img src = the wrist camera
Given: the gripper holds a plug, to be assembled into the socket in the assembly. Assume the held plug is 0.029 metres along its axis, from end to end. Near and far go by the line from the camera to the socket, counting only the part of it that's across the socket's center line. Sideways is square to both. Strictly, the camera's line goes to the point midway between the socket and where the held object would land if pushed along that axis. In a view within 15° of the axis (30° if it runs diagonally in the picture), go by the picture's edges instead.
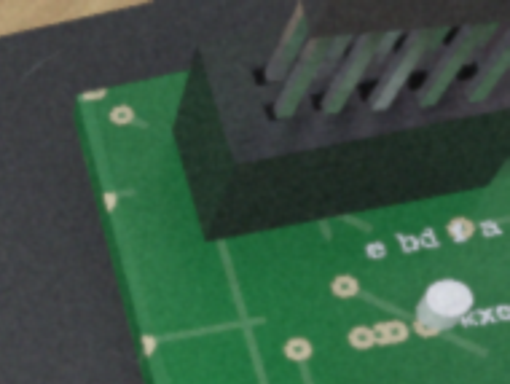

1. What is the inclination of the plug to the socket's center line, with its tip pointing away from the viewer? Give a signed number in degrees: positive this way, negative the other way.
-4
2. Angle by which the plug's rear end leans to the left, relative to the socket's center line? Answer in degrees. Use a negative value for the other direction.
-5
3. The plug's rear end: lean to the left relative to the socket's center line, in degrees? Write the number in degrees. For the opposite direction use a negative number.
-5
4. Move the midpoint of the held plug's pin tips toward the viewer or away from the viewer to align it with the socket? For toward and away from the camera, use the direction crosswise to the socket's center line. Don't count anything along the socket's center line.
away
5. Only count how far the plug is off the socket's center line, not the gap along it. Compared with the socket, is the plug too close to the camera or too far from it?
Too close
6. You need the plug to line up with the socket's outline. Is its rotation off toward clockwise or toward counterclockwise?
It's off toward clockwise.
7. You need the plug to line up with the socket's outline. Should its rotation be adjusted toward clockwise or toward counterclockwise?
It should be adjusted toward counterclockwise.
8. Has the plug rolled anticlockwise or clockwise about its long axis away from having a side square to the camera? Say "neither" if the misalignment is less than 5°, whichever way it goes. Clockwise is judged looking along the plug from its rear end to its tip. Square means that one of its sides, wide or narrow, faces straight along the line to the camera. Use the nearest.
anticlockwise
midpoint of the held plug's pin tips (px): (372, 85)
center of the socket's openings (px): (365, 70)
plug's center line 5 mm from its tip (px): (404, 33)
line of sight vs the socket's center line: 44°
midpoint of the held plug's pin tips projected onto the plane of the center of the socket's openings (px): (362, 105)
